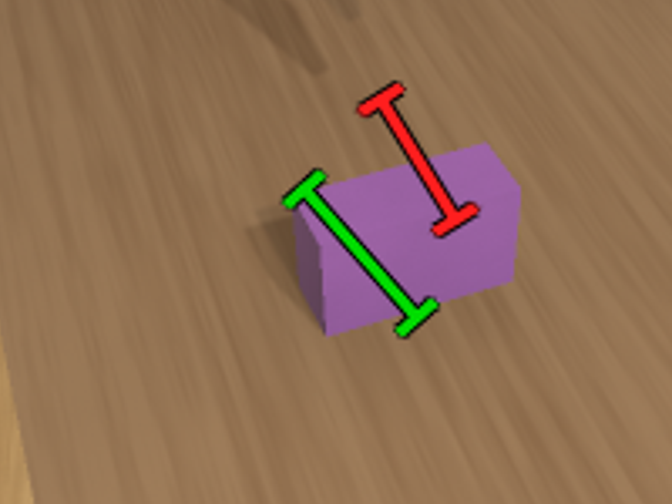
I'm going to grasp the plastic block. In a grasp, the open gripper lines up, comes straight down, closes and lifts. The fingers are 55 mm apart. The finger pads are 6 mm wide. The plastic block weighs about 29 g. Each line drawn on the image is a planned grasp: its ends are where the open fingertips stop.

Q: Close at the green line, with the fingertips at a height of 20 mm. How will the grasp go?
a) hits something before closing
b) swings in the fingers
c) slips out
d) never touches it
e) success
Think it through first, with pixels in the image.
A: Open fingertips: [304, 189] and [416, 317]
Way in: clear.
The fingers overlap it by 10 mm from their tips.
Width at the pads: 20 mm
Once gripped, the pads press on it head-on.
Weight: about 29 g
Center of mass: [406, 239], 16 mm horizontally from the middle of where it's gripped
The pads can hold that.
Answer: e
